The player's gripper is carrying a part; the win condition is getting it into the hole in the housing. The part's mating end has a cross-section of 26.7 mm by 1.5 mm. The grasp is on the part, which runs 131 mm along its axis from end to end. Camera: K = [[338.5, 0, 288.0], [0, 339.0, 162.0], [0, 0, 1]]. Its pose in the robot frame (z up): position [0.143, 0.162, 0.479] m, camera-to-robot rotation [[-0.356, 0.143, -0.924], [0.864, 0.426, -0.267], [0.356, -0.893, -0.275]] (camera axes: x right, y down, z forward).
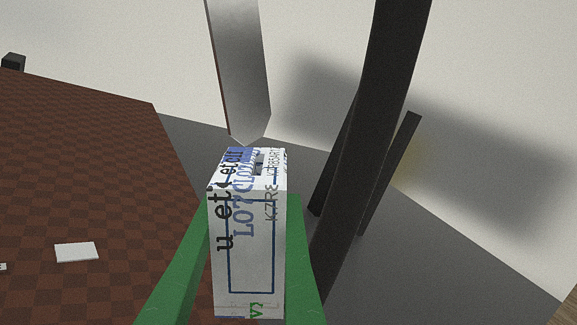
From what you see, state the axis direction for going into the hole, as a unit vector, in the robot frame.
[-0.18, 0.28, -0.94]
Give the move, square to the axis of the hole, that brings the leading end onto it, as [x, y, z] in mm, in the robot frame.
[-4.1, -0.2, 0.7]
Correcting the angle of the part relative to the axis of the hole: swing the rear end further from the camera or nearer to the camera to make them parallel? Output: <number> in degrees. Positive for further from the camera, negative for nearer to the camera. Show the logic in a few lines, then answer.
If it were straight, the part would be seen about 73° from end-on
It's seen about 68° from end-on
Its rear end leans 73 - 68 = 5° nearer to the camera, so its leading end points further from the camera
Answer: 5
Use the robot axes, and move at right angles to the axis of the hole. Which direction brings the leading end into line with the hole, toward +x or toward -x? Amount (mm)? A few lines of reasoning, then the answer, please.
Move to the right ≈ 1.9 mm, along [-0.44, 0.83, 0.34]
Move further from the camera ≈ 3.7 mm, along [-0.88, -0.48, 0.03]
x: 1.9 × -0.44 + 3.7 × -0.88 = -4.1 mm
Answer: 4.1 mm -x
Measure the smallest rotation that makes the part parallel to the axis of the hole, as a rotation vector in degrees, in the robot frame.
[-4, -8, -2]
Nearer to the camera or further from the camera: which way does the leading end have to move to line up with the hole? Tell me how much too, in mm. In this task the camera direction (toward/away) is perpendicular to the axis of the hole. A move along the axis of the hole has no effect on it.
3.7 mm further
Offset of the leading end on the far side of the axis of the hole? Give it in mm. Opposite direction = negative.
-3.7
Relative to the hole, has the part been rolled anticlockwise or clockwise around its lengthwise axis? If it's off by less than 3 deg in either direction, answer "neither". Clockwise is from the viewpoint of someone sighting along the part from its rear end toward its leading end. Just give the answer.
Clockwise
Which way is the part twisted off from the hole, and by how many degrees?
Clockwise, 35°
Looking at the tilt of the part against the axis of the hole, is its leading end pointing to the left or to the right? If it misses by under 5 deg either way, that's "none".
Right
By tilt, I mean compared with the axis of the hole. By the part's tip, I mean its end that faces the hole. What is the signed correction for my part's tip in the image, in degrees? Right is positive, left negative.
-7°
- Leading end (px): (253, 141)
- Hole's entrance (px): (258, 162)
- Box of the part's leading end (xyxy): [244, 135, 263, 146]
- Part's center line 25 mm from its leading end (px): (245, 84)
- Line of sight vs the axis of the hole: 69 deg
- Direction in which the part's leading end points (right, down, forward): [0.09, 0.89, 0.45]
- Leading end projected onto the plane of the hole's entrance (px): (254, 165)
